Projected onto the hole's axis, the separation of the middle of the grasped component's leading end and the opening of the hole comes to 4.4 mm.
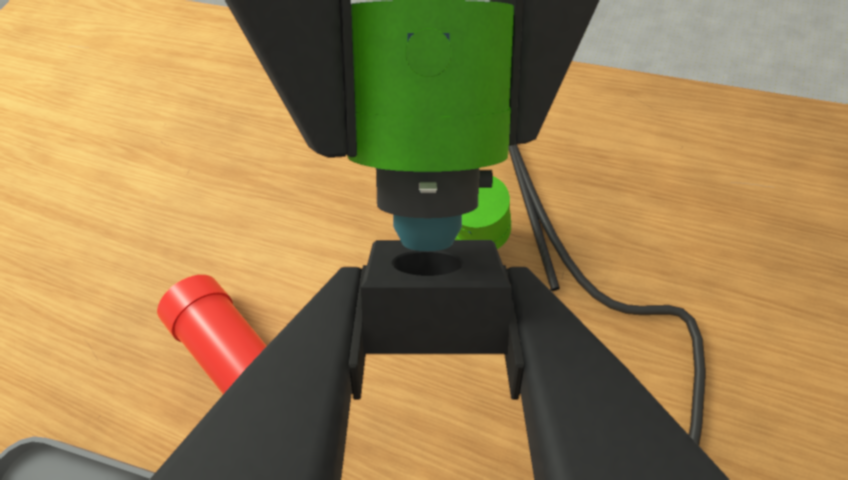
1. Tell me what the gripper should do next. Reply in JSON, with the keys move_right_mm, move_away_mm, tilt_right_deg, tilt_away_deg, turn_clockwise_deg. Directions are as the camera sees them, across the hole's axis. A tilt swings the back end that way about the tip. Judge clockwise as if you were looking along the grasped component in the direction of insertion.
{"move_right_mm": 0.0, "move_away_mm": 0.0, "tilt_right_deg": 0, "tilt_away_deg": 0, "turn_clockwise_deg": 0}
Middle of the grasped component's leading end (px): (427, 242)
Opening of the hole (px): (427, 262)
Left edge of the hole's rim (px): (393, 262)
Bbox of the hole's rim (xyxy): [393, 250, 461, 275]
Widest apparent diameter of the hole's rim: 68 px
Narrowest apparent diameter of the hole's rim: 25 px
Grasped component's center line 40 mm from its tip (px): (427, 43)
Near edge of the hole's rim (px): (427, 275)
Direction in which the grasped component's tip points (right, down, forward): [0.00, 0.95, 0.32]
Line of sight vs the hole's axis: 69°
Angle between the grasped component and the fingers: 0°
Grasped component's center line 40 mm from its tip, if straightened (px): (427, 43)
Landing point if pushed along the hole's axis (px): (427, 262)
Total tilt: 0°
